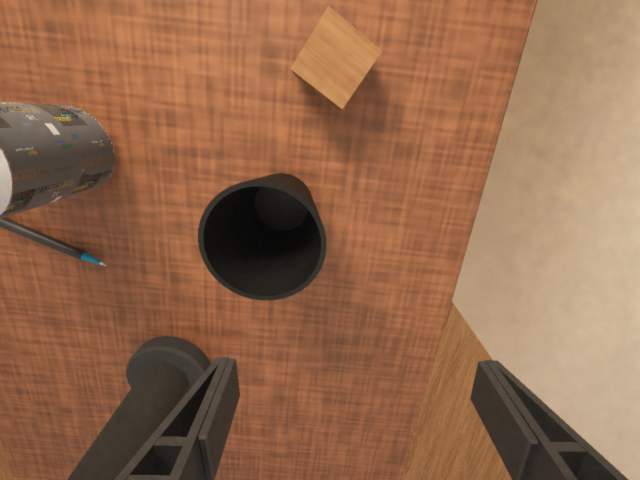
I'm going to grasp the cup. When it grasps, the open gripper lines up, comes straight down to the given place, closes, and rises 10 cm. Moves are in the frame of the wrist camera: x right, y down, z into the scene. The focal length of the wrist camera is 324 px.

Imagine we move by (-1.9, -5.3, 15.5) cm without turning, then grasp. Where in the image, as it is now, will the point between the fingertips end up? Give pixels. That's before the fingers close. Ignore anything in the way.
(309, 225)

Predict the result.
It's held firmly, and lifts cleanly.
